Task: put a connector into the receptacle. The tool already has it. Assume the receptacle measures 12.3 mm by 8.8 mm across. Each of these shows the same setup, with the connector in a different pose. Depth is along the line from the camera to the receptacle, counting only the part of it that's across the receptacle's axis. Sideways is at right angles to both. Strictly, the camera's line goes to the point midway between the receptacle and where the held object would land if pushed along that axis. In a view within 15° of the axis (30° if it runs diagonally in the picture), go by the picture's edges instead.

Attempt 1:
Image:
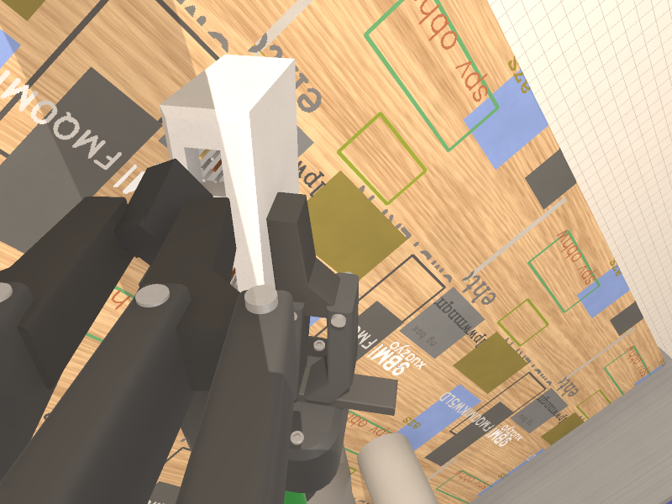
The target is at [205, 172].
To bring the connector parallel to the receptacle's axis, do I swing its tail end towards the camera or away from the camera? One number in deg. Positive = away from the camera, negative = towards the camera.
-15

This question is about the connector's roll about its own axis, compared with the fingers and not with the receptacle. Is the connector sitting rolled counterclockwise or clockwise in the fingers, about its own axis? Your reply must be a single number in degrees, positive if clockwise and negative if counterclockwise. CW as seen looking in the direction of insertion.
-29

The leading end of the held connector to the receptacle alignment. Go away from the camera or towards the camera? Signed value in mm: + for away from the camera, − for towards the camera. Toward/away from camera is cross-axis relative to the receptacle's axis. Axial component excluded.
+2.9

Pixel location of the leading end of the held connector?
[181, 181]

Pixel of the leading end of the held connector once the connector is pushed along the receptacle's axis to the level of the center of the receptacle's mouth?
[202, 157]

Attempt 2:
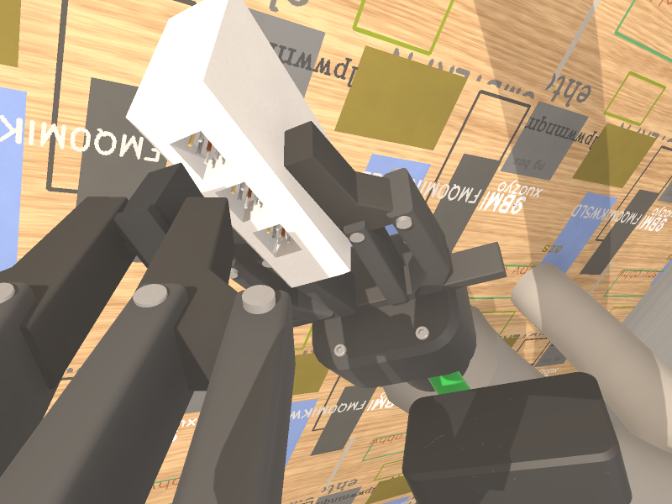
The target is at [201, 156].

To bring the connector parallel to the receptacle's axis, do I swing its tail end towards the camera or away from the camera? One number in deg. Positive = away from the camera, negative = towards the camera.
+8

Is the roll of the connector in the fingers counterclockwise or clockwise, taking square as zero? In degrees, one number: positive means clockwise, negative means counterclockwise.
-21

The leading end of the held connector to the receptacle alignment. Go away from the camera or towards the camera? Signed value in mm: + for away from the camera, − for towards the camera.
-1.2

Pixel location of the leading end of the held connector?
[180, 189]

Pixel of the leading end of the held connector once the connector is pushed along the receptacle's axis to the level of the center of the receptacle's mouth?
[189, 157]

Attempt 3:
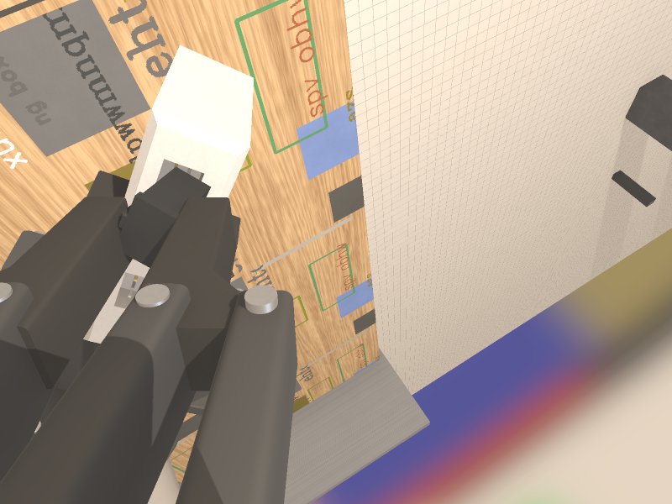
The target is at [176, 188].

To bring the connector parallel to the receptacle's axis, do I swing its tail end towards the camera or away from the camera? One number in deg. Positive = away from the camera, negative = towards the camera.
+3

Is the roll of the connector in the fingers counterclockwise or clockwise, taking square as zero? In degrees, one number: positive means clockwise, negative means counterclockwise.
+30

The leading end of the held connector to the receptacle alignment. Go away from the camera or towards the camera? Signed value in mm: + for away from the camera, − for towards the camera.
-0.8

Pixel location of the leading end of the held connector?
[184, 197]

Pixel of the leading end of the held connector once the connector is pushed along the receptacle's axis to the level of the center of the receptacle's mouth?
[185, 194]

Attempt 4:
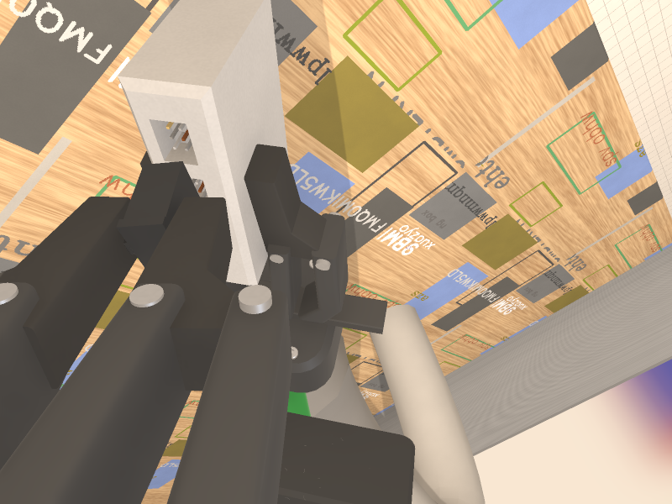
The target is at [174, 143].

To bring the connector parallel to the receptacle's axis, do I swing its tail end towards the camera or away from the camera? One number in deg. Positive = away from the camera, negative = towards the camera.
+6

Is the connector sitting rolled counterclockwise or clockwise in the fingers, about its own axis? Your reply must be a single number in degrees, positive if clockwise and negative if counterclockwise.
-7

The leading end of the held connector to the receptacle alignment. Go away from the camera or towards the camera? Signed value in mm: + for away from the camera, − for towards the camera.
+2.9

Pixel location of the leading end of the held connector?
[174, 182]

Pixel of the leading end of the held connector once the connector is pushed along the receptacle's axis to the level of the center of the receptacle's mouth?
[195, 146]

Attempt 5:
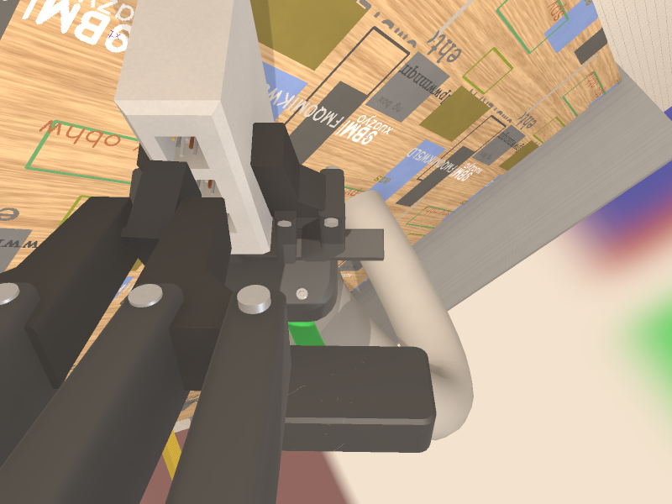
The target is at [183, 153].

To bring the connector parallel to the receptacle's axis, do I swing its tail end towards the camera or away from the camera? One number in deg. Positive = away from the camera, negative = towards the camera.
+1

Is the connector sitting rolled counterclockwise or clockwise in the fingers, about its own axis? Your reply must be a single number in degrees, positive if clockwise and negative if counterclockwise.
0

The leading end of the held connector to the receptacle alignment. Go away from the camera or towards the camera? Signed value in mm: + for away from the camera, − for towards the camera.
+2.2

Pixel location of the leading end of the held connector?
[175, 177]

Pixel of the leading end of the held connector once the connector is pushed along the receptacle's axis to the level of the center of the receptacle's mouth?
[180, 147]

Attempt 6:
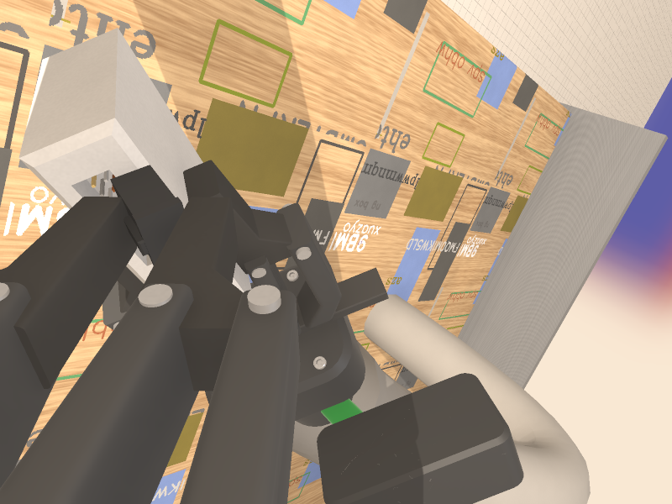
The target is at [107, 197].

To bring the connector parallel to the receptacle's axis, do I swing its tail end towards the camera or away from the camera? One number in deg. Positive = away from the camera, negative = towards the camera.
+11

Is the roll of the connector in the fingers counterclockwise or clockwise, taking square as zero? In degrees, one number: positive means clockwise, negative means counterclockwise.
-3

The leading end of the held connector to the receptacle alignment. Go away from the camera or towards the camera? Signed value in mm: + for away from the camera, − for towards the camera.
+3.6

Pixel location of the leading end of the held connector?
[139, 194]

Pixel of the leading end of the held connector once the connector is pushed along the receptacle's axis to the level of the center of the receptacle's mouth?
[138, 186]
